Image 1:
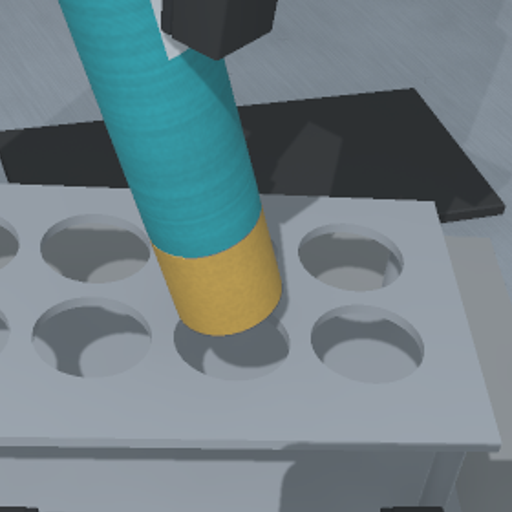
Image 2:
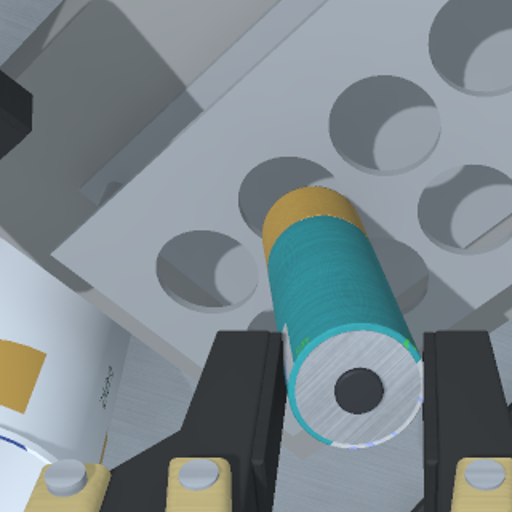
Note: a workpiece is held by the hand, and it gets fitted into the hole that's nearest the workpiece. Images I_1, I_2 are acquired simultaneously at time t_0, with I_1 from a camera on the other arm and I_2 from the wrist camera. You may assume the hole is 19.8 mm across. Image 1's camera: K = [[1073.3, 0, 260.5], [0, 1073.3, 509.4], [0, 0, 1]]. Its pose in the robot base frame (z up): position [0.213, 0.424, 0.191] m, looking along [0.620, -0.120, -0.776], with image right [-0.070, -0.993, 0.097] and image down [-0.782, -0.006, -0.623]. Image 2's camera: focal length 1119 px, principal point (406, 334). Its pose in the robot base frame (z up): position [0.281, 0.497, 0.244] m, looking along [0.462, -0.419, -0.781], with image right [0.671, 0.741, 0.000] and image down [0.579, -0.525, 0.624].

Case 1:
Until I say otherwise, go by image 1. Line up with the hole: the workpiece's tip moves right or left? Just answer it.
Right
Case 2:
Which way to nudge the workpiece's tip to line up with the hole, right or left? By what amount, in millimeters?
Right, 1.1 mm
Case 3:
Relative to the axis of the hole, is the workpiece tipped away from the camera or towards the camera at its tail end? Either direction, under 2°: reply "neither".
Towards
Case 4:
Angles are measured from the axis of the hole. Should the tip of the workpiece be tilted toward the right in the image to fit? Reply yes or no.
no
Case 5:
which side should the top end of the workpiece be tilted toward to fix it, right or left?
right
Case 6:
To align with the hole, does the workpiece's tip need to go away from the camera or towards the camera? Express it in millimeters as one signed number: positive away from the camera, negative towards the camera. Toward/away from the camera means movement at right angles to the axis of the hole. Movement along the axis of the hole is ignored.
-5.1
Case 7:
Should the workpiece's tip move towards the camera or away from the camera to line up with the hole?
Towards
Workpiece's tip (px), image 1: (229, 297)
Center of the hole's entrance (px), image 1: (232, 339)
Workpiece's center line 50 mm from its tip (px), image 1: (144, 29)
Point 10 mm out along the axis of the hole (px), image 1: (236, 293)
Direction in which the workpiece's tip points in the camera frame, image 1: [0.20, 0.53, 0.82]
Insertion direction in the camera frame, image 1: [-0.10, 0.62, 0.78]
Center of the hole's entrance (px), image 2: (291, 203)
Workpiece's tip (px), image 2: (312, 233)
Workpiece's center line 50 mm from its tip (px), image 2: (344, 342)
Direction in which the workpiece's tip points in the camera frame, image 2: [-0.17, -0.39, 0.90]
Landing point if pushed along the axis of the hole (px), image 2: (313, 219)
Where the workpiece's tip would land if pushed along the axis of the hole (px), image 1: (227, 318)
